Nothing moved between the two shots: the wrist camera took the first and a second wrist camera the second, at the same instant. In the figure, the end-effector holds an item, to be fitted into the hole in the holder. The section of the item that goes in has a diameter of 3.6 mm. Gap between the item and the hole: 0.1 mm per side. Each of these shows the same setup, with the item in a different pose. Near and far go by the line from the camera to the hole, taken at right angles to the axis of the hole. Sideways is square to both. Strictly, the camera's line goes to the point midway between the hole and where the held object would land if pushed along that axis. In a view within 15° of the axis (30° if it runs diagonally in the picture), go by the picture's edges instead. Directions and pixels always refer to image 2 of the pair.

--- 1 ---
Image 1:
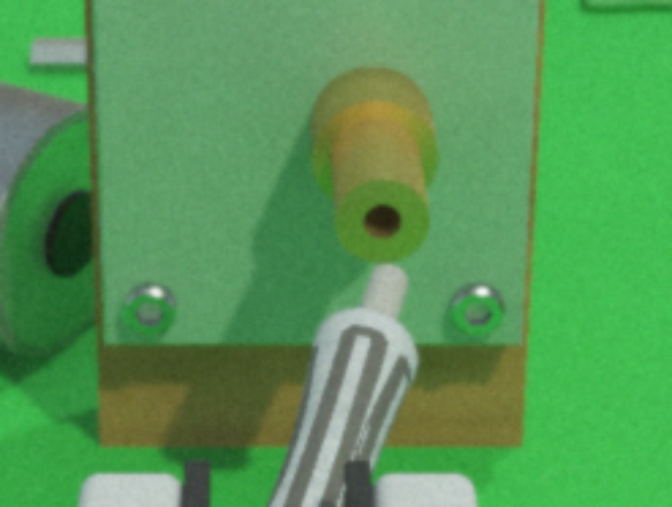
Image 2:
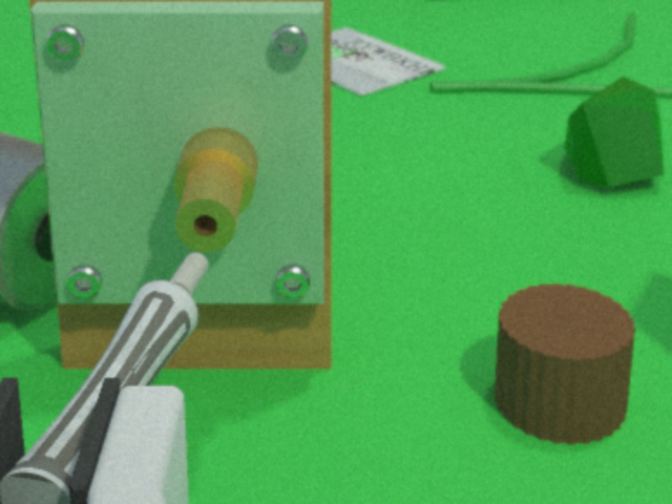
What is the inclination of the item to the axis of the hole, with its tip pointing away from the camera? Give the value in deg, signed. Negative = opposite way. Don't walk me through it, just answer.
-3

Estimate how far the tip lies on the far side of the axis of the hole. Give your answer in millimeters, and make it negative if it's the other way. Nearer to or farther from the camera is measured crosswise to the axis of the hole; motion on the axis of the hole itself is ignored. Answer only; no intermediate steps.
0.0
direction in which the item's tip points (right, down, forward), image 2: [0.22, -0.32, 0.92]
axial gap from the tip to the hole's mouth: 11.1 mm

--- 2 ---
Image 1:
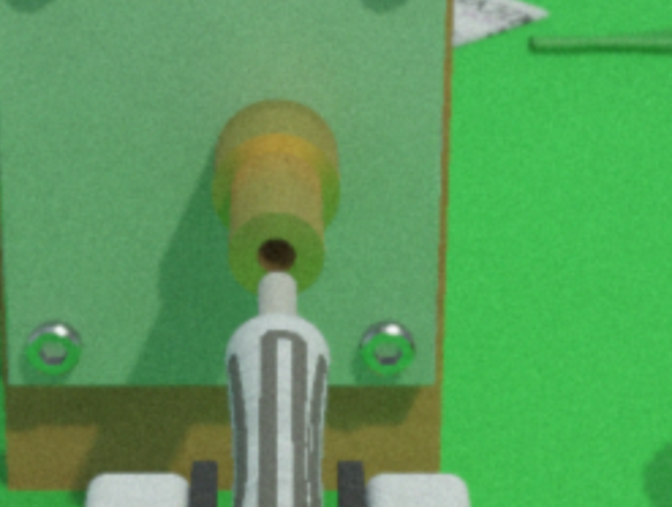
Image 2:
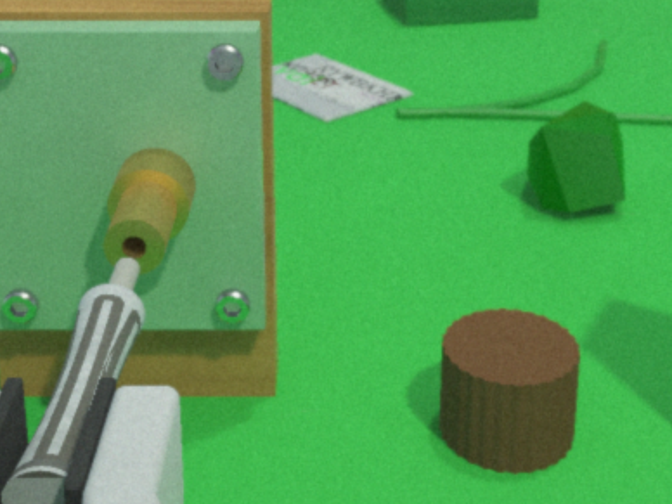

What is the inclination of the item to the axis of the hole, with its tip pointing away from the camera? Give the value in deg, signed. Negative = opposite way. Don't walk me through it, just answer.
0
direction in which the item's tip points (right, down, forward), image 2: [0.00, -0.29, 0.96]
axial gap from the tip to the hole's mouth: 6.2 mm

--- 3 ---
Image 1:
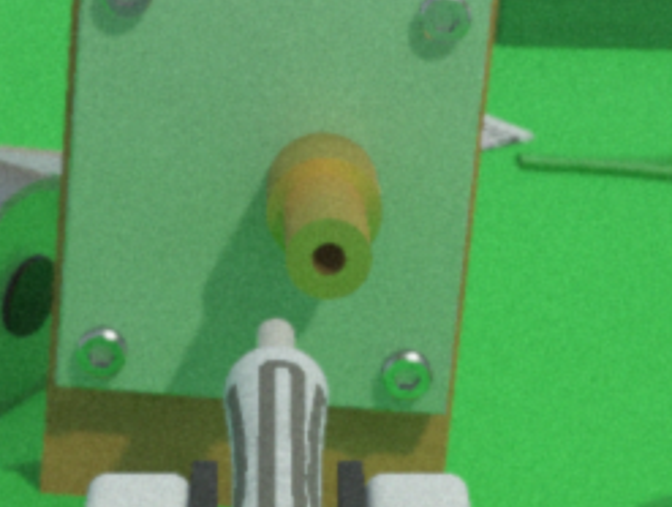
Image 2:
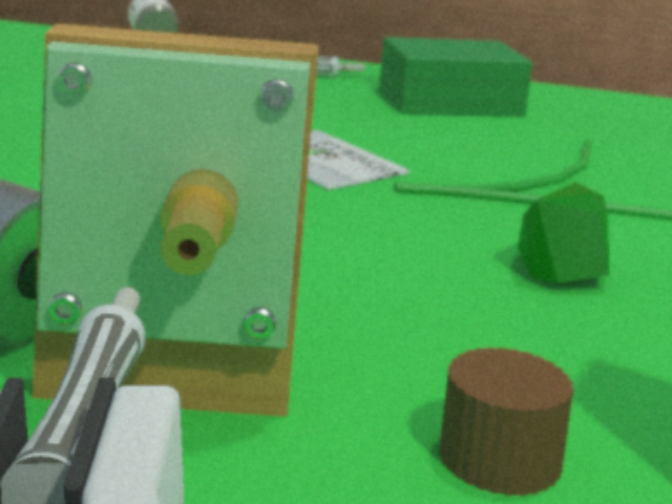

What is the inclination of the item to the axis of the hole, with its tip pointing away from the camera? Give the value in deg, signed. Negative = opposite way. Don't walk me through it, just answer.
1

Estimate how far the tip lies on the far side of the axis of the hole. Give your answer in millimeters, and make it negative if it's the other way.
-0.5
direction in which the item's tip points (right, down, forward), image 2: [0.00, -0.17, 0.99]
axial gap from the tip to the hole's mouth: 24.8 mm

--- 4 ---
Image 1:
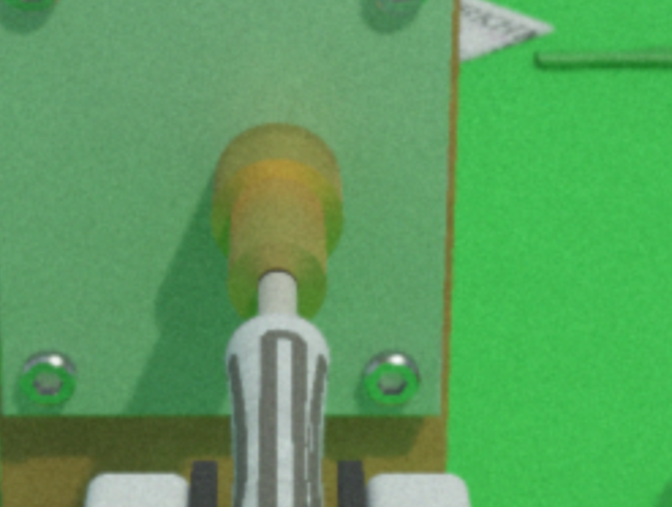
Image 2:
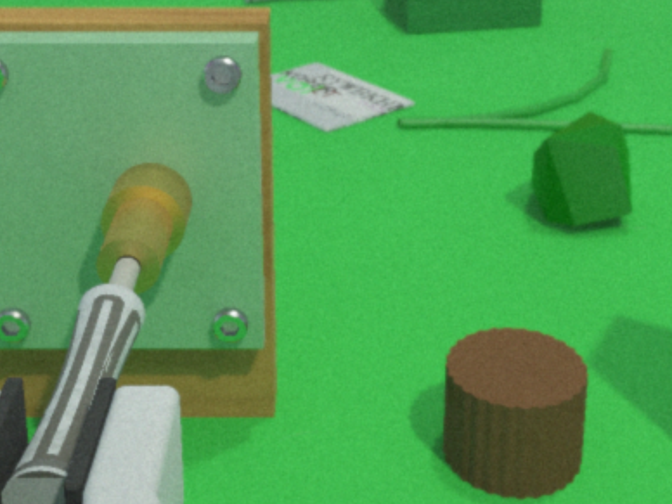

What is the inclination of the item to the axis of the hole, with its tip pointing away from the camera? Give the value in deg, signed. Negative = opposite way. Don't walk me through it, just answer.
0

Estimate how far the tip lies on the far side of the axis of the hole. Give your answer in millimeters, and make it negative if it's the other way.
0.0
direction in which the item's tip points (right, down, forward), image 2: [0.00, -0.29, 0.96]
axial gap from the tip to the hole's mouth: 0.3 mm

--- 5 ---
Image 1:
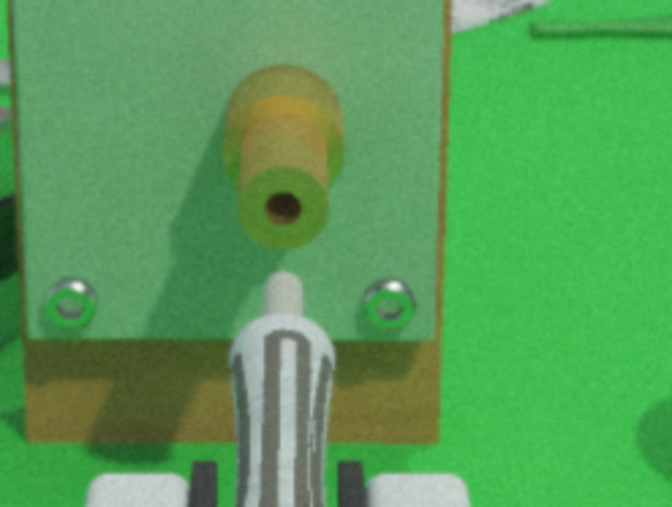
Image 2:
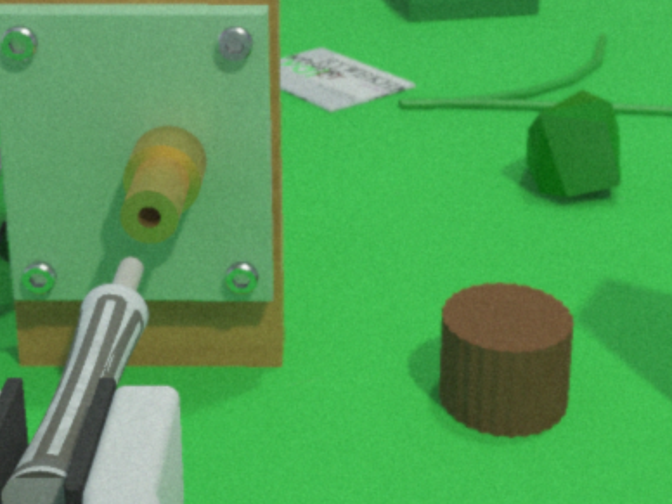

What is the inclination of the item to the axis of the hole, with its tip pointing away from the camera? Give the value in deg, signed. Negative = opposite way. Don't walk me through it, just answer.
0

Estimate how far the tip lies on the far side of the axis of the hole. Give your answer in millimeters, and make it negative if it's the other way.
0.0
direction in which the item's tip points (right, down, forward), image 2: [0.01, -0.29, 0.96]
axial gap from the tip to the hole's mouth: 16.3 mm

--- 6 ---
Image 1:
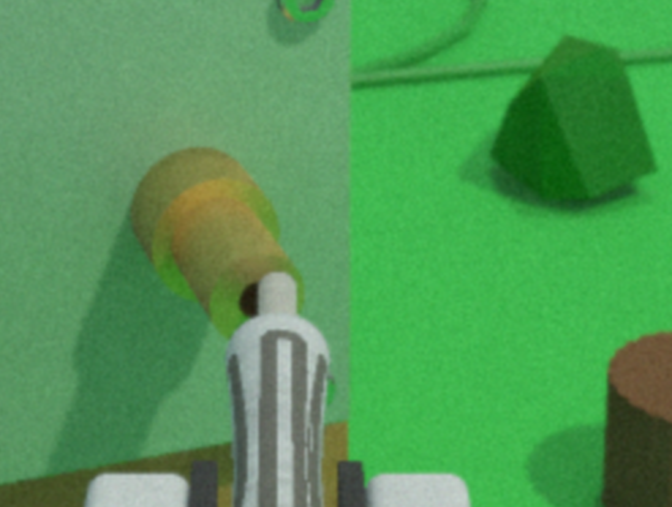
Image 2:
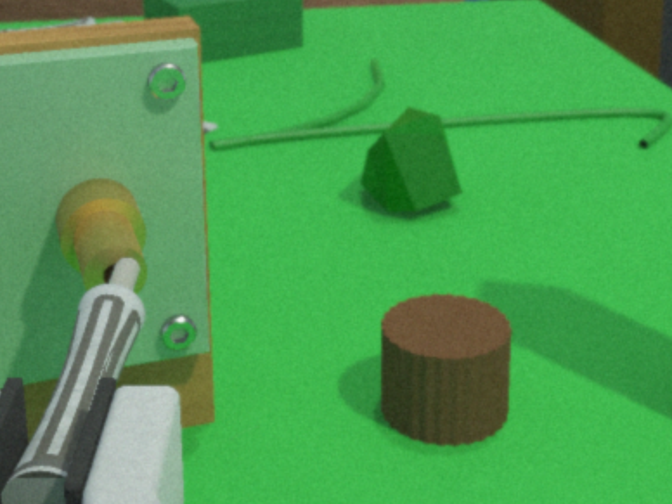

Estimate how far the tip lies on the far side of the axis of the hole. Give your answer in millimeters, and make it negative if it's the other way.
-0.8
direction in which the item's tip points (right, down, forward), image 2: [0.00, -0.29, 0.96]
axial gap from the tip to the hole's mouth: 0.7 mm
